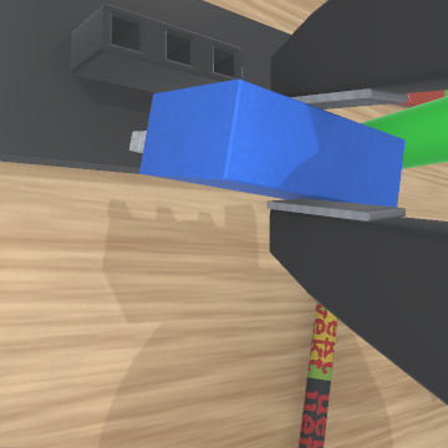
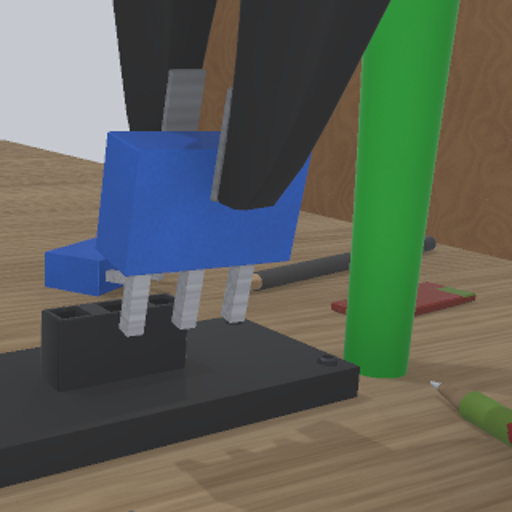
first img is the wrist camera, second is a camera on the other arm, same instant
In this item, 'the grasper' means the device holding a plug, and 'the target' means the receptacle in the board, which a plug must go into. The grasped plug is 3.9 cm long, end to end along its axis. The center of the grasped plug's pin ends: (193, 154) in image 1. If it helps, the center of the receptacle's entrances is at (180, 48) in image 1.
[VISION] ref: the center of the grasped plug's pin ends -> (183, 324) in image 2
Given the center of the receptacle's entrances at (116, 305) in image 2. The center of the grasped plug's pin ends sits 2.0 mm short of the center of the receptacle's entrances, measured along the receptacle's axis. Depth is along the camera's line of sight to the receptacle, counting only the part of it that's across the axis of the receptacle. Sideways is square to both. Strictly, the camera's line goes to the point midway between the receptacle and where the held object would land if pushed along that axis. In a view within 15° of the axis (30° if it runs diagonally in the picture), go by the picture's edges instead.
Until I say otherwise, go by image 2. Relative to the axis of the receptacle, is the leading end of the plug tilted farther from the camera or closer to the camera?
farther
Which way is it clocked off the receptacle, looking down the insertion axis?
Clockwise
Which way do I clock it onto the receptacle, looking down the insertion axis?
Counterclockwise
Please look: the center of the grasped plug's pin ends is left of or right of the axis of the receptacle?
right
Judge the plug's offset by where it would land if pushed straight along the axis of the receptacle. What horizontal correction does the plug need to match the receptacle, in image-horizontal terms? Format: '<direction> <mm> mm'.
left 14 mm
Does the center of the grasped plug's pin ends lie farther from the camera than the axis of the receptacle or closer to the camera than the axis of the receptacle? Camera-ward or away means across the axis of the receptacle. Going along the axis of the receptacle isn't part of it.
closer
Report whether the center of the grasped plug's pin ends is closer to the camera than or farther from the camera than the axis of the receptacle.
closer
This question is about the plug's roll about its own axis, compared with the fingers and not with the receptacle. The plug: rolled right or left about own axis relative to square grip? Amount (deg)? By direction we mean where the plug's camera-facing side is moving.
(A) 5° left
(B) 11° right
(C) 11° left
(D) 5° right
C
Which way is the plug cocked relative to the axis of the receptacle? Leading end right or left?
left
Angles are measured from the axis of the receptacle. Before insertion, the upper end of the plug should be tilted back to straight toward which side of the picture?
Left
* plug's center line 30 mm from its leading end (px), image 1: (292, 155)
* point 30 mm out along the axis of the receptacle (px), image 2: (120, 174)
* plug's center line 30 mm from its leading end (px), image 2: (205, 184)
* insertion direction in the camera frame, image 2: [-0.03, 0.98, 0.21]
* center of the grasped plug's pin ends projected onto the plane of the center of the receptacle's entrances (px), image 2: (183, 333)
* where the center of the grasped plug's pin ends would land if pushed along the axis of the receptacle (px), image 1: (188, 156)
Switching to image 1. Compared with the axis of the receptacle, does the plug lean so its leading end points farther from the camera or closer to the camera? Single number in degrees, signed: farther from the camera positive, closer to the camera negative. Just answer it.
6
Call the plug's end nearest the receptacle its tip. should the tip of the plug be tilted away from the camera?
no
